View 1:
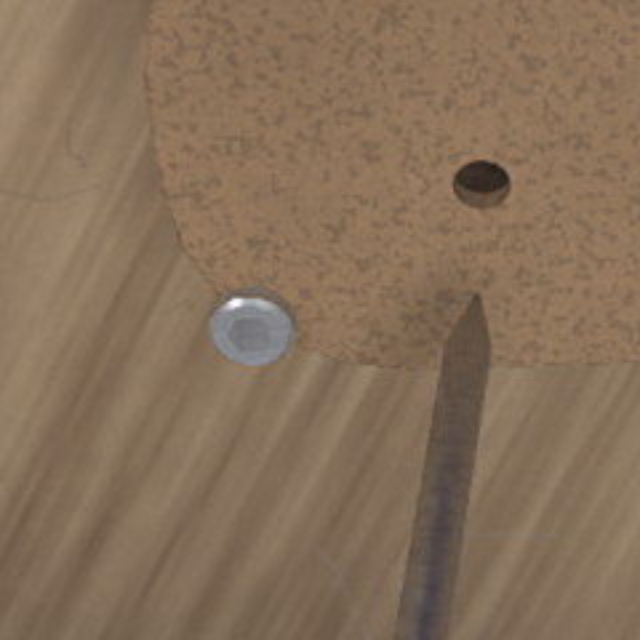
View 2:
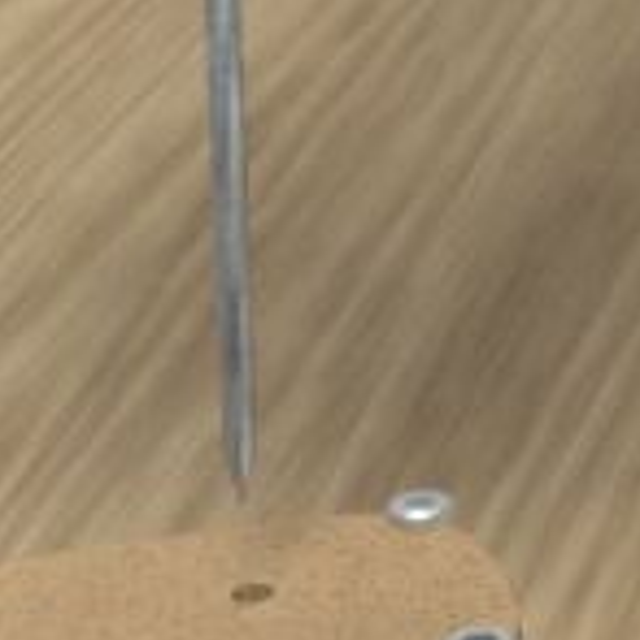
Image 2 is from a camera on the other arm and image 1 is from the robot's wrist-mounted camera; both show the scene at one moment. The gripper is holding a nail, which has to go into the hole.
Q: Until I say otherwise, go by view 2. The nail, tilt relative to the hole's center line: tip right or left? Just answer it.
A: Left
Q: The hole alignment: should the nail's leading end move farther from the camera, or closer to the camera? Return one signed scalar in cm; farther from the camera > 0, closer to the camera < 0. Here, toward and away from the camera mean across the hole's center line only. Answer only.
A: -0.43
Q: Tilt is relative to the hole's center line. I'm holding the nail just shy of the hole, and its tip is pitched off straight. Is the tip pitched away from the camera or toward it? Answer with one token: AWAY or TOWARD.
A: TOWARD
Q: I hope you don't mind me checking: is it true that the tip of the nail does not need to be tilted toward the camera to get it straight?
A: Yes
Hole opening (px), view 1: [481, 184]
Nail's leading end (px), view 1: [477, 295]
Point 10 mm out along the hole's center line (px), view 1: [476, 267]
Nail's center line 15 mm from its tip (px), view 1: [449, 465]
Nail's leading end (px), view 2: [242, 502]
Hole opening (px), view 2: [252, 593]
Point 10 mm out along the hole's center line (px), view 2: [239, 493]
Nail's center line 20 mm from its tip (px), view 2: [233, 288]
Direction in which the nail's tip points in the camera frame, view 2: [0.04, 0.99, 0.12]
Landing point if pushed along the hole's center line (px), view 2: [251, 574]
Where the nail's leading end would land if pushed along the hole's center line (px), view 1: [481, 234]
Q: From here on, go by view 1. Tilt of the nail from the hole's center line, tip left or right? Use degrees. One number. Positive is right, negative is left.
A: +4
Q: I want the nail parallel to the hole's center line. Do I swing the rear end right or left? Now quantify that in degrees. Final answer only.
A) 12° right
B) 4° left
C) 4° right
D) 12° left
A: C
